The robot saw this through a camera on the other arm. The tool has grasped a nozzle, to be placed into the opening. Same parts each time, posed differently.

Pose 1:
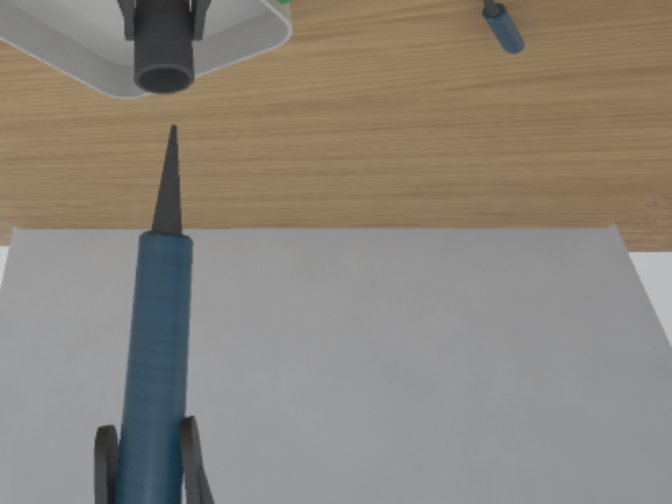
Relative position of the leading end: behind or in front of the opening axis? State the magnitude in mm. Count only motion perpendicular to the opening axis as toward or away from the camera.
behind, 13.6 mm

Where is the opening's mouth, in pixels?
[164, 80]

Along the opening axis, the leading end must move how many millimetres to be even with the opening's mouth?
6.5 mm

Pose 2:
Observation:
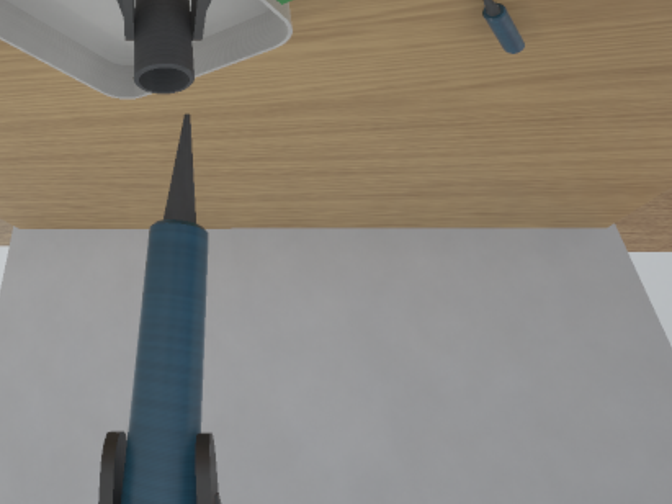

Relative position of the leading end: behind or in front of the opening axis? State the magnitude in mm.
behind, 5.2 mm

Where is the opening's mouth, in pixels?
[164, 80]

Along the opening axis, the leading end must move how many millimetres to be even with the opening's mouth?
7.3 mm

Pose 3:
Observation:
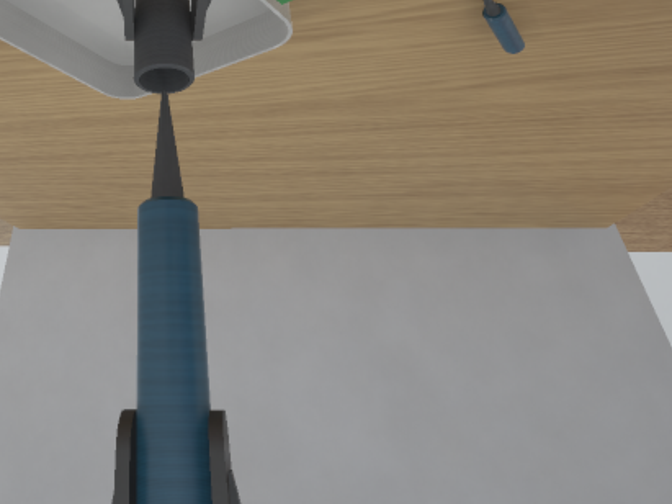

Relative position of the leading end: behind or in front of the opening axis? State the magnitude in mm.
0.0 mm

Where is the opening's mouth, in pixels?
[164, 80]

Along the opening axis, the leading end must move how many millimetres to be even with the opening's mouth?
3.5 mm

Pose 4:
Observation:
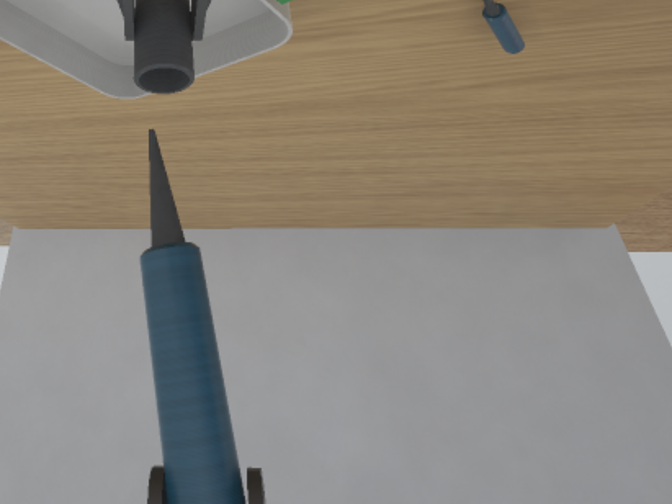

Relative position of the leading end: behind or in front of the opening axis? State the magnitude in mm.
behind, 3.3 mm

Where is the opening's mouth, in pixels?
[164, 80]

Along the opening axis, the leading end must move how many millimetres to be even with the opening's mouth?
12.1 mm

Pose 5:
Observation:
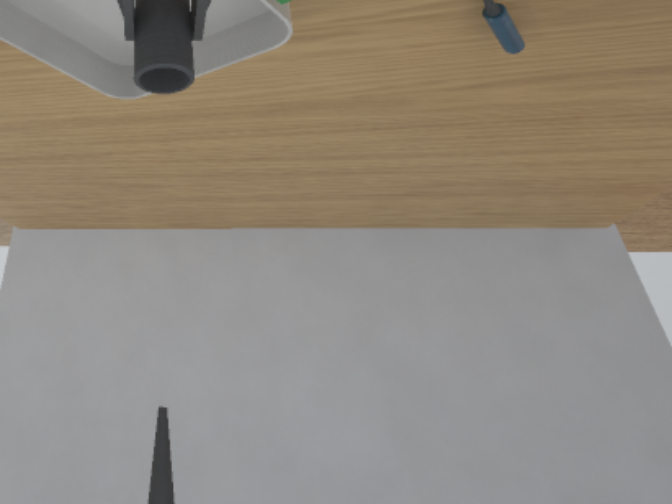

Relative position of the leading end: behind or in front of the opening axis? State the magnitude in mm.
behind, 0.1 mm

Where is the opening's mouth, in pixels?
[164, 80]

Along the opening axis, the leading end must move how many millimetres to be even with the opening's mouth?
66.7 mm

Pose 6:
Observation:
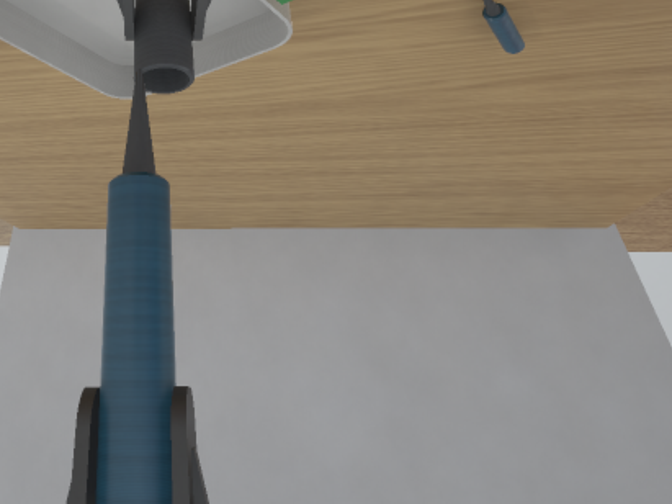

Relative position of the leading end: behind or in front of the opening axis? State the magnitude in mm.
in front, 5.6 mm

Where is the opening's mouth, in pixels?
[164, 80]

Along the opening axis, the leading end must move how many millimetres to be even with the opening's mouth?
0.1 mm

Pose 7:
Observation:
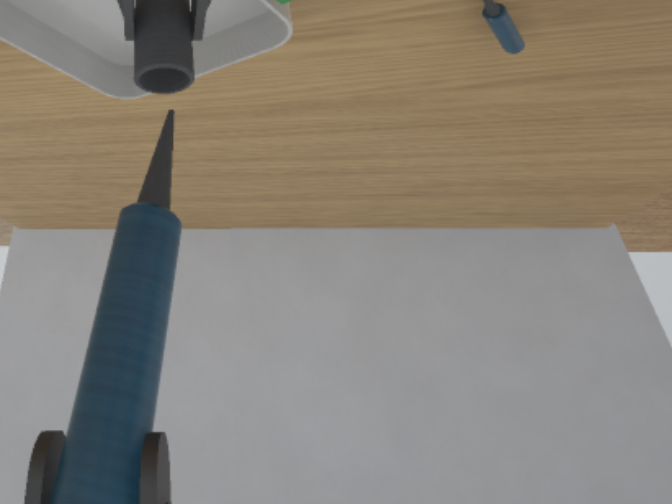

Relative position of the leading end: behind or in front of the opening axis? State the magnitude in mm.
behind, 0.7 mm

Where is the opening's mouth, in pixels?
[164, 80]

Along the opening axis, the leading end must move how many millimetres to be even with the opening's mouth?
8.4 mm

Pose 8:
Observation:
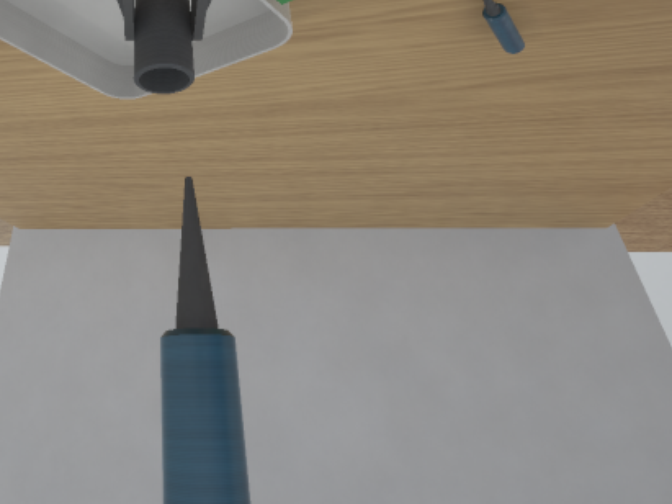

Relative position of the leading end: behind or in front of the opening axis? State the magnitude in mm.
in front, 8.5 mm

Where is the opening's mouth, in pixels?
[164, 80]

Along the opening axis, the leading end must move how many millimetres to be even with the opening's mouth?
28.2 mm
